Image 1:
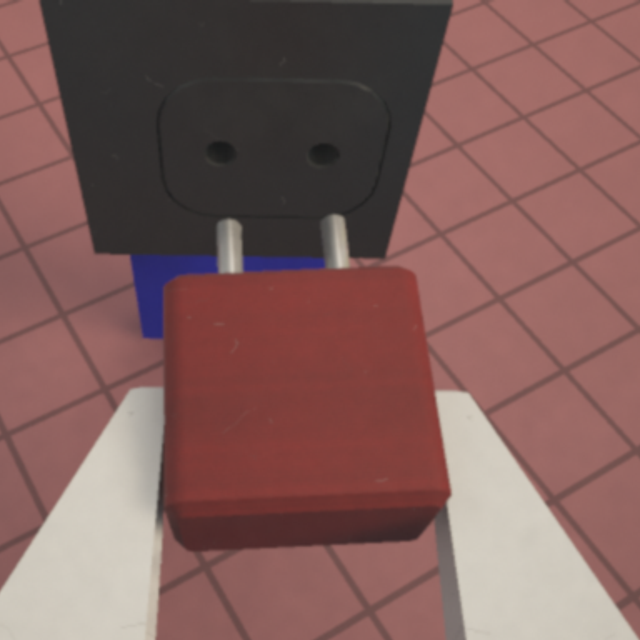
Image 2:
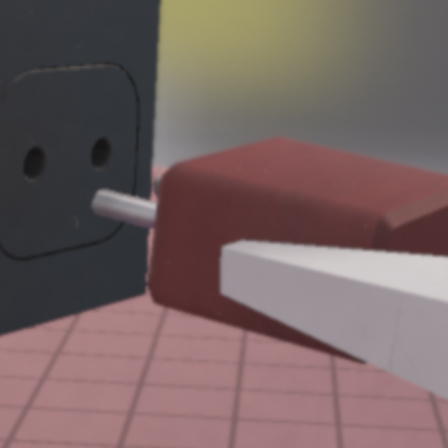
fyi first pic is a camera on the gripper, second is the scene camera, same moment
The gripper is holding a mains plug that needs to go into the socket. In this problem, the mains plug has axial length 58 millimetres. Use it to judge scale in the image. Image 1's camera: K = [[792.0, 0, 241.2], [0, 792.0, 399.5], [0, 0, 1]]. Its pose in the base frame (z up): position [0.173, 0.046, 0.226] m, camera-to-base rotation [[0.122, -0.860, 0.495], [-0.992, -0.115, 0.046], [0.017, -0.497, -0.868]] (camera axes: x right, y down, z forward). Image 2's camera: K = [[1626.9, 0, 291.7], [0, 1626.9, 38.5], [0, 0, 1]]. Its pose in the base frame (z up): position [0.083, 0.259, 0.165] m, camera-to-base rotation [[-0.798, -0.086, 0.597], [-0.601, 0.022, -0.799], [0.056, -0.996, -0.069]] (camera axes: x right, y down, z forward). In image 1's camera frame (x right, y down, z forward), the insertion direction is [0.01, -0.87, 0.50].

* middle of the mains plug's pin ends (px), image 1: [280, 222]
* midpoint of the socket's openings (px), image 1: [271, 155]
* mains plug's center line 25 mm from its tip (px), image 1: [290, 342]
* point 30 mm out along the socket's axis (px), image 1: [273, 284]
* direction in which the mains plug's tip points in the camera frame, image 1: [-0.05, -0.91, 0.42]
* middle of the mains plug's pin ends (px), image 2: [128, 192]
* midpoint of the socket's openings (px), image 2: [69, 158]
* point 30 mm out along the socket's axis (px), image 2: [210, 180]
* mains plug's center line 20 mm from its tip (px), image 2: [227, 218]
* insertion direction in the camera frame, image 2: [-0.86, -0.08, 0.50]
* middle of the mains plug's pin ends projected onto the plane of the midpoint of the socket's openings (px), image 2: [73, 184]
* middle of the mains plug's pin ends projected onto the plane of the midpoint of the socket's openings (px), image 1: [279, 174]
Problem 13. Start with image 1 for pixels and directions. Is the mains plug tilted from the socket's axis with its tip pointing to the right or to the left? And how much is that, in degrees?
2.8 degrees left
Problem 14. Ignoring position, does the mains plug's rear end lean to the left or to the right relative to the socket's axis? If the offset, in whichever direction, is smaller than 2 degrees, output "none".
right
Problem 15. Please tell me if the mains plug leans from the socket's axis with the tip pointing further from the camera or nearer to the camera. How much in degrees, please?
5.4 degrees nearer
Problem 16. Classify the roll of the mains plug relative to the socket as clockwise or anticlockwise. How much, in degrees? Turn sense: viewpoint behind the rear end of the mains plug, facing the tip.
1.6 degrees anticlockwise
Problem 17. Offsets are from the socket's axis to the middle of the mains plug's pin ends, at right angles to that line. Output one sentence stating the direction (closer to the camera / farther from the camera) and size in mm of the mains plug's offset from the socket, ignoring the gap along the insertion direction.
The mains plug is 4.8 mm farther from the camera.
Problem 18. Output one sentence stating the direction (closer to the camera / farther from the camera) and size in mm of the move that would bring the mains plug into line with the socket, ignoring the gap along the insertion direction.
Move it 4.8 mm closer to the camera.
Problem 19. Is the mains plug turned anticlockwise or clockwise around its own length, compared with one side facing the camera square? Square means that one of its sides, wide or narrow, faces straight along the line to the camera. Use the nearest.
clockwise
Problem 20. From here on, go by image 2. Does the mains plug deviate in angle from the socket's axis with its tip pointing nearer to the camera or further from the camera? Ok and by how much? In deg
4.1 degrees nearer
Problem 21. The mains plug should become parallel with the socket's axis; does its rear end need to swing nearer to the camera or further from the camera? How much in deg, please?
4.1 degrees nearer
